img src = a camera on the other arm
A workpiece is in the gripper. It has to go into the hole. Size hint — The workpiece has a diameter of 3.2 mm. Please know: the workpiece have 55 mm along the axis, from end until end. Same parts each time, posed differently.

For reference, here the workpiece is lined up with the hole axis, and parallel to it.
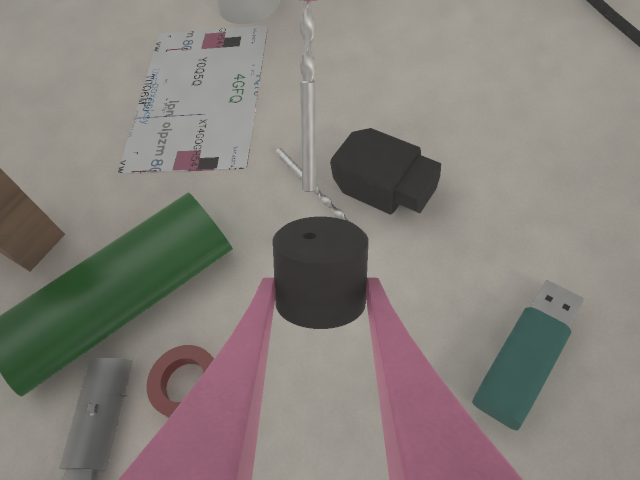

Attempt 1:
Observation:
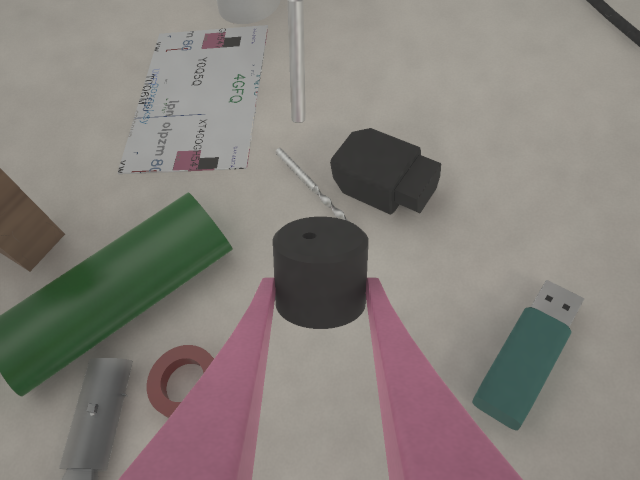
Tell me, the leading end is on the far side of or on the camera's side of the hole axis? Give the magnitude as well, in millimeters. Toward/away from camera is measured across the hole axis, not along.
Far side, 1 mm

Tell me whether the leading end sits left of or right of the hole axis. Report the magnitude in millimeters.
Left, 2 mm

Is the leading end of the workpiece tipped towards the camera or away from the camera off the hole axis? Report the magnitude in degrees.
Away, 4 degrees

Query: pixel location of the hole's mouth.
(309, 235)

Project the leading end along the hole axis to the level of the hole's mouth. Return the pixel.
(300, 233)

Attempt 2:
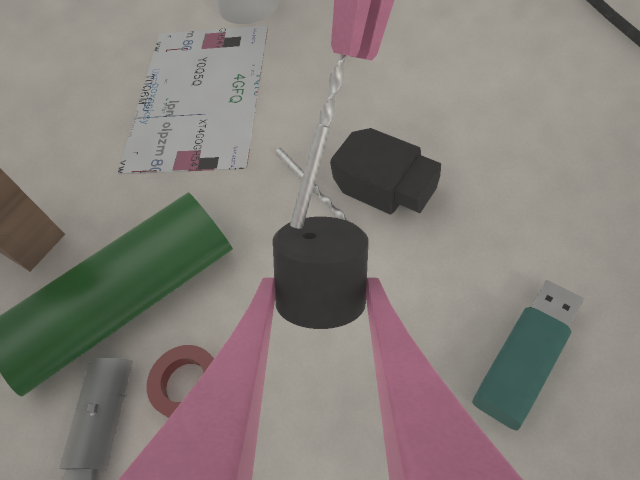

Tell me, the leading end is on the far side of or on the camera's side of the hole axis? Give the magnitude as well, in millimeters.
0 mm

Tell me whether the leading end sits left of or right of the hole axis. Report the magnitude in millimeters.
Left, 3 mm

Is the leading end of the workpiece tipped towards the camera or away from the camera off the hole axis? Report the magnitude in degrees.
Towards, 11 degrees

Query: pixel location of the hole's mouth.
(309, 235)

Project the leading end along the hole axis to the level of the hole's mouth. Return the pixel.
(296, 236)

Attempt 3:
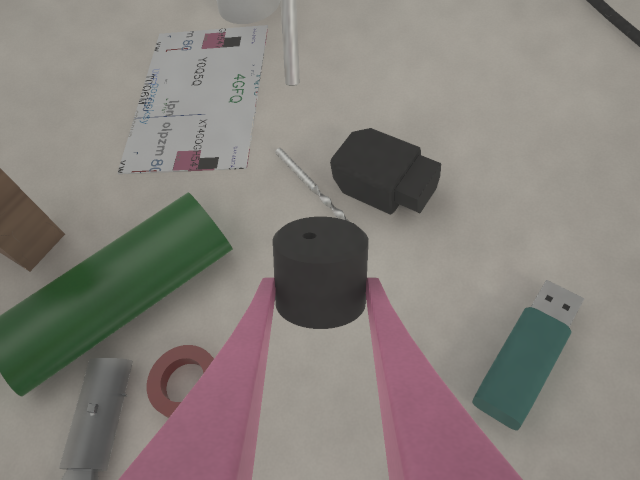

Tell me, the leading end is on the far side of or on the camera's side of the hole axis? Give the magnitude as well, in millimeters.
Far side, 1 mm

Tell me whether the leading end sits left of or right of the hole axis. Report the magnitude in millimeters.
Left, 3 mm

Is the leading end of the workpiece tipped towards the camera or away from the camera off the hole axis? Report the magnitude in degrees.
Away, 4 degrees

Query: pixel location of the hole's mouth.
(309, 235)

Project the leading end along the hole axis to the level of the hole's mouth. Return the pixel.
(296, 233)

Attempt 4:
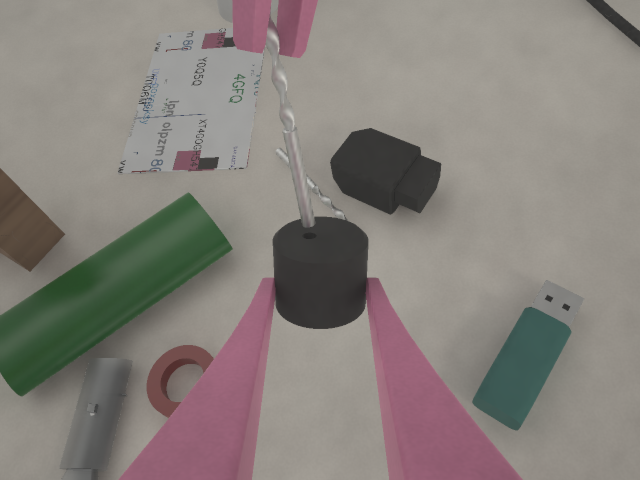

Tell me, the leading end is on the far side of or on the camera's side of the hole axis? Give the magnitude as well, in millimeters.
Camera's side, 1 mm

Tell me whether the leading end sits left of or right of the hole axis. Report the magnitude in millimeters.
0 mm

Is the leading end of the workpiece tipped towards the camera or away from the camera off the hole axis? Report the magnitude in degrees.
Away, 8 degrees

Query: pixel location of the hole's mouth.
(309, 235)

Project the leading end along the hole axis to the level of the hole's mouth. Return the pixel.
(309, 238)

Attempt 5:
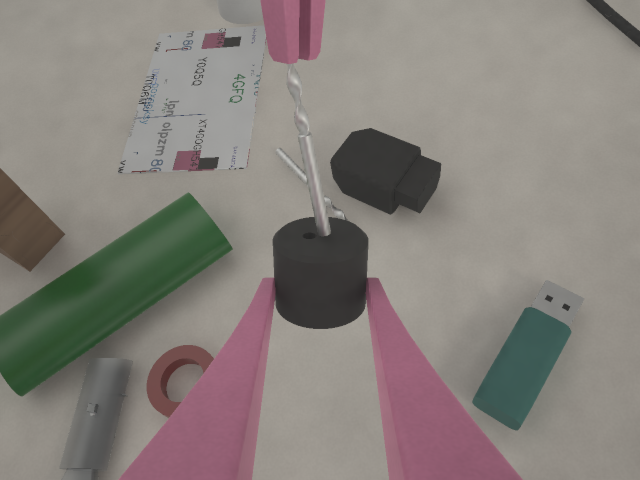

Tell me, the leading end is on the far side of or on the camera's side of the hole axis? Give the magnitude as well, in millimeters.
Camera's side, 1 mm

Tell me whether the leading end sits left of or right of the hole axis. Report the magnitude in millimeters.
Right, 4 mm

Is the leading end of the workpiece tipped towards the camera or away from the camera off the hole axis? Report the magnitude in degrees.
Towards, 1 degree

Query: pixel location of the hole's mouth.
(309, 235)

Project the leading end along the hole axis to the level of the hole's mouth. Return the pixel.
(324, 238)

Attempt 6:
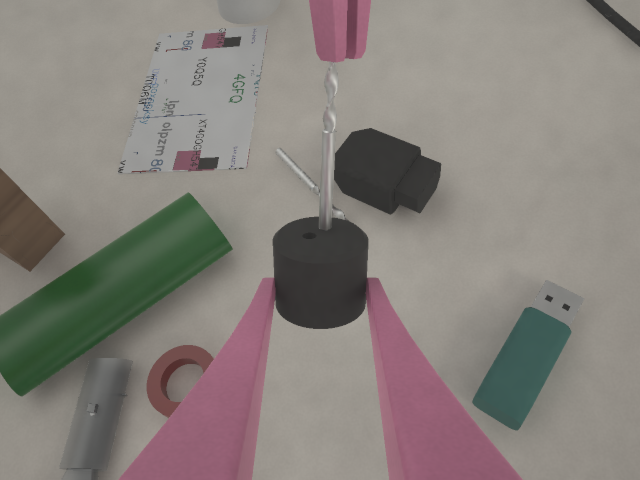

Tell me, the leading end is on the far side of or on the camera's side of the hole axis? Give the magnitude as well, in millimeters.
Far side, 3 mm

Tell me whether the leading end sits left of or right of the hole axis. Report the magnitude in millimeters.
Right, 4 mm

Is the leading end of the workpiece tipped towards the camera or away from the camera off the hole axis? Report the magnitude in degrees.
Away, 1 degree

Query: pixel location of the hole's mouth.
(309, 235)

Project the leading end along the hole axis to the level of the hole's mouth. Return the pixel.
(324, 229)

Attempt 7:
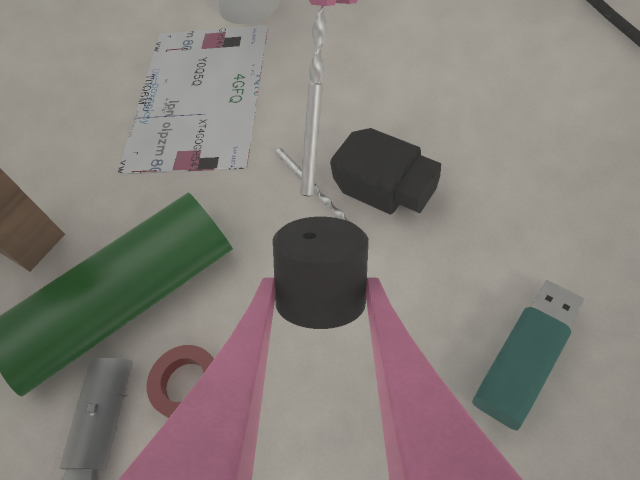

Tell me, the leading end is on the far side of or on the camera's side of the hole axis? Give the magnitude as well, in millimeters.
Camera's side, 1 mm

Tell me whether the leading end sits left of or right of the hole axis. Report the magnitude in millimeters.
0 mm

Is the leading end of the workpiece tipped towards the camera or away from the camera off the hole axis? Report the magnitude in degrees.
Towards, 10 degrees

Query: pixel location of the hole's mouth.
(309, 235)

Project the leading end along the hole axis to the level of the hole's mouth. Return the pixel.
(307, 237)
